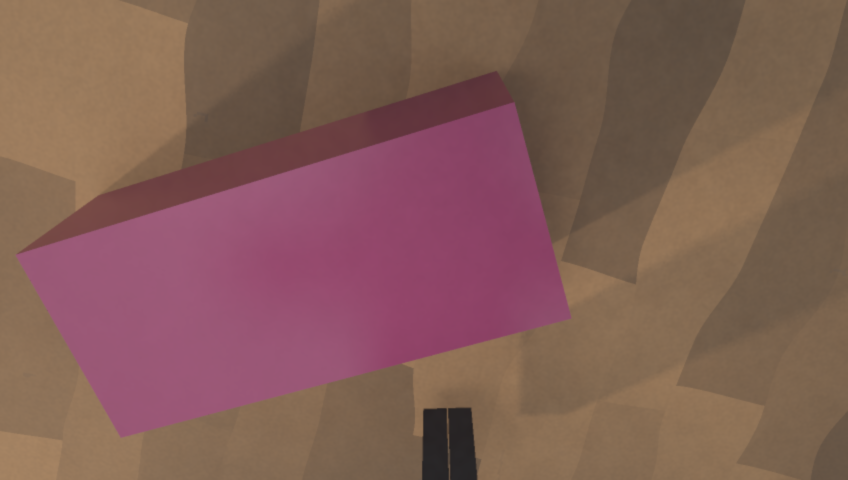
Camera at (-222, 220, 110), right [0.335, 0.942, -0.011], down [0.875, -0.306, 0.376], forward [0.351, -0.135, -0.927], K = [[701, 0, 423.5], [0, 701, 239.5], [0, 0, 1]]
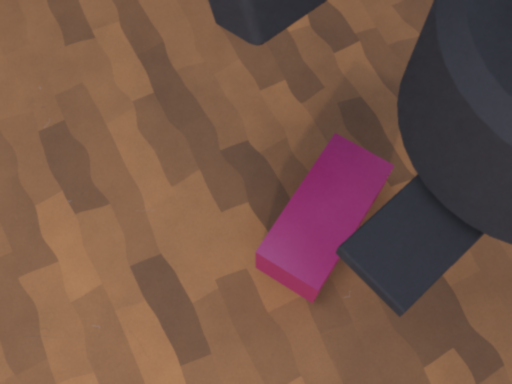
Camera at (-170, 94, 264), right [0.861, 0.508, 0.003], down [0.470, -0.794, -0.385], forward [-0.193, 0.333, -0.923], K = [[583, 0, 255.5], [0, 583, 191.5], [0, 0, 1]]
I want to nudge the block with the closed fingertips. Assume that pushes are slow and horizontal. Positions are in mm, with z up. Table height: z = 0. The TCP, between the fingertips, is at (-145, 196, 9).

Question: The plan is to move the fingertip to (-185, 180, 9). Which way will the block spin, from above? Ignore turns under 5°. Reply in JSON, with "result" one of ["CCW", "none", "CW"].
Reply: {"result": "CW"}
